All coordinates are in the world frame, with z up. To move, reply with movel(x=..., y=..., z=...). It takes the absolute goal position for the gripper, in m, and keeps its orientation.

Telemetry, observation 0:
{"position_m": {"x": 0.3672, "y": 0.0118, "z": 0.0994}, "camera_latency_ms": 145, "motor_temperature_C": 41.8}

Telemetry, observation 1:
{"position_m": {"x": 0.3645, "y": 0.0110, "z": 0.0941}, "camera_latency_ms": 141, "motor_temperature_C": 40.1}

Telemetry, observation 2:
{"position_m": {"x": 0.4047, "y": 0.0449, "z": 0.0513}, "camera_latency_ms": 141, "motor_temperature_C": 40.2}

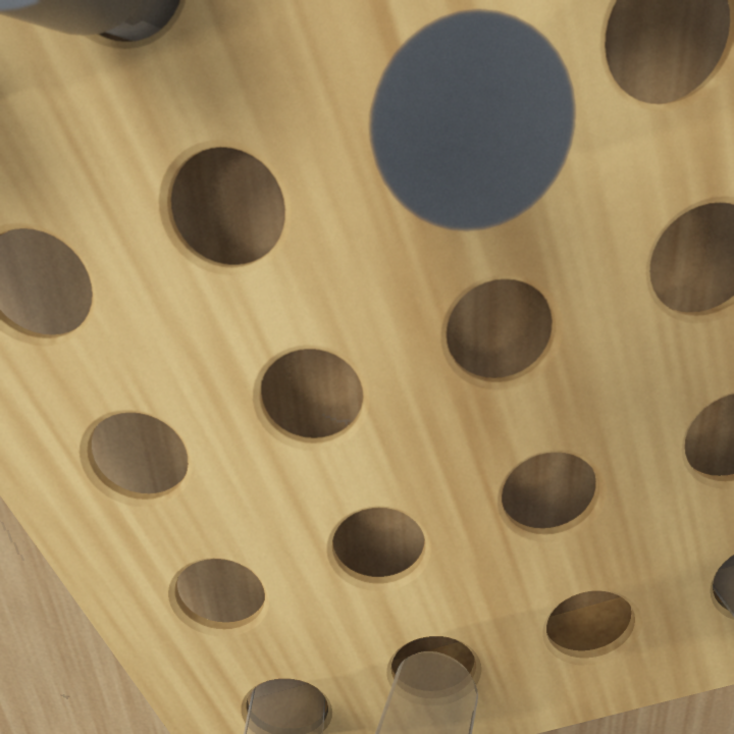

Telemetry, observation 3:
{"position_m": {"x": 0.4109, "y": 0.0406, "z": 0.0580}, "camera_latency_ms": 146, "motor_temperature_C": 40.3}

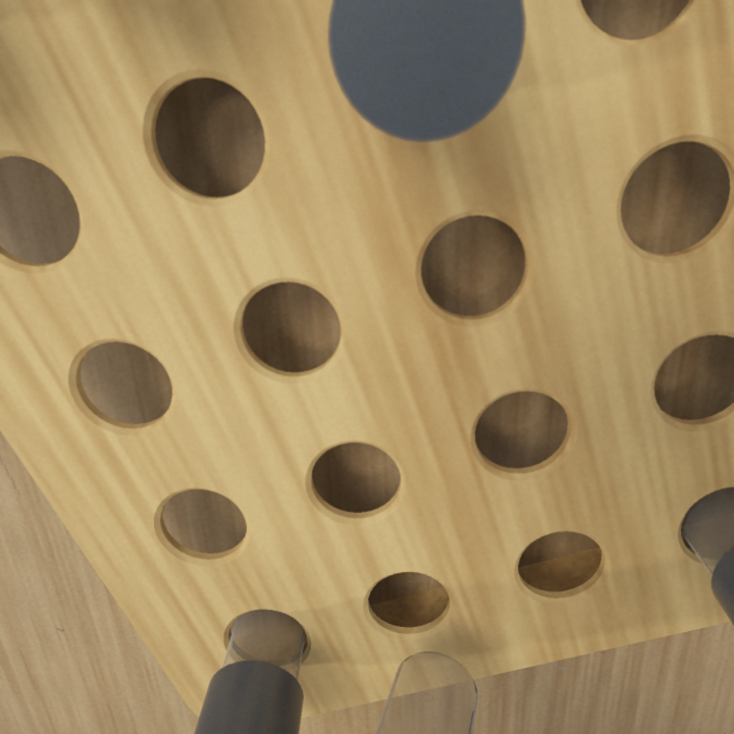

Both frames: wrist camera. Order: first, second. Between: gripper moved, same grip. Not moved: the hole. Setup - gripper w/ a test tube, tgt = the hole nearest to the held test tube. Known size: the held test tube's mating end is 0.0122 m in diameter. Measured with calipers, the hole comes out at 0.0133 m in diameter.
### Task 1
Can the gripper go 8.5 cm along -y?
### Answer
movel(x=0.4109, y=-0.0444, z=0.0580)
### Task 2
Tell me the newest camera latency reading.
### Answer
146 ms
